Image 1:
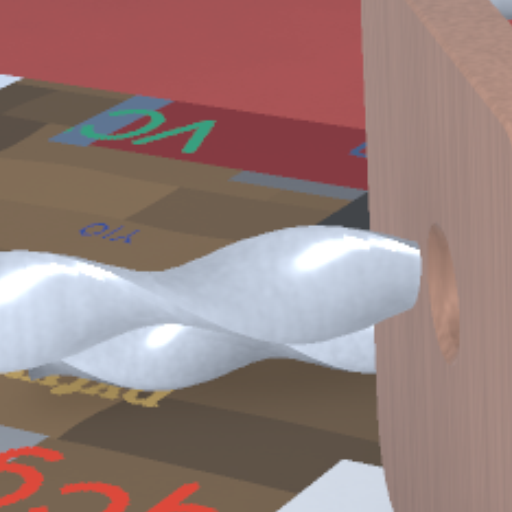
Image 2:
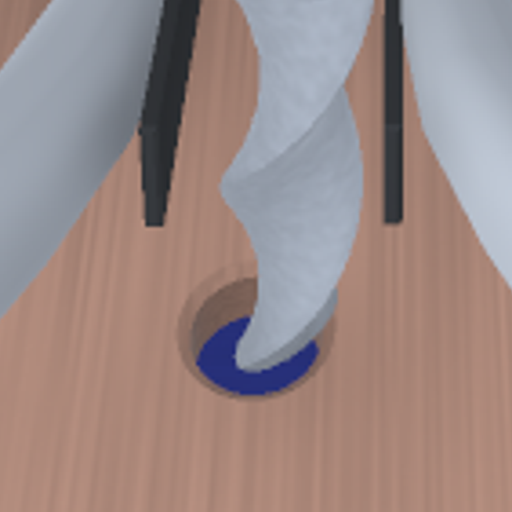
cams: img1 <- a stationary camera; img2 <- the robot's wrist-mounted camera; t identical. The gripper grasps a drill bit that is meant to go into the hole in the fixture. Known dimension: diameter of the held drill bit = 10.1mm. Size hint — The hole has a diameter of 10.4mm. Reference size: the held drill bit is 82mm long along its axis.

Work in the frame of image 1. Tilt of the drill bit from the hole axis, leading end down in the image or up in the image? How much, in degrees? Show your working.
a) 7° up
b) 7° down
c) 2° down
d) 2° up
Leading end at [412, 275]
30 mm back along its center line: [61, 306]
If it were straight, that would be at [63, 318]
The difference has a component of 11.7 px up in the image
At about 11.97 px/mm, that's 11.7 / 11.97 = 1.0 mm
Its tail end leans asin(1.0 / 30) = 2° that way, so its leading end points down in the image
Final answer: c
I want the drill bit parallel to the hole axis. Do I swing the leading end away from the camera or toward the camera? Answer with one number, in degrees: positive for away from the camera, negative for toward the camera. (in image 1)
1
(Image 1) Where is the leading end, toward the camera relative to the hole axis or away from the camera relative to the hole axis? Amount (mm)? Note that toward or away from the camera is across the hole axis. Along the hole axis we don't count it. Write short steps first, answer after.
Image 1: leading end at [412, 275], hole at [443, 294]
Image 2: leading end at [287, 325], hole at [256, 327]
Let g be the gap along the axis, d the offset away from image 1's camera, and s the offset downward in image 1
s ≈ -1.9 mm
In image 1 it looks 2.4 mm out along the axis: 0.98 g + 0.19 d = 2.4
In image 2 it looks 2.4 mm across the axis (right is positive): 0.96 d - 0.3 s = 2.4
Solving: g = 2.1 mm, d = 1.9 mm
Final answer: Away, 1.9 mm
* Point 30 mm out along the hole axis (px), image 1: [91, 338]
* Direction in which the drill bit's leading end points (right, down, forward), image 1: [0.97, -0.06, 0.24]
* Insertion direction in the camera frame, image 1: [0.96, -0.09, 0.26]
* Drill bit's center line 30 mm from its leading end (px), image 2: [293, 95]
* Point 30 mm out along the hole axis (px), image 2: [244, 92]
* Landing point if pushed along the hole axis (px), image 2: [288, 339]
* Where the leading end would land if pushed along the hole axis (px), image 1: [436, 272]
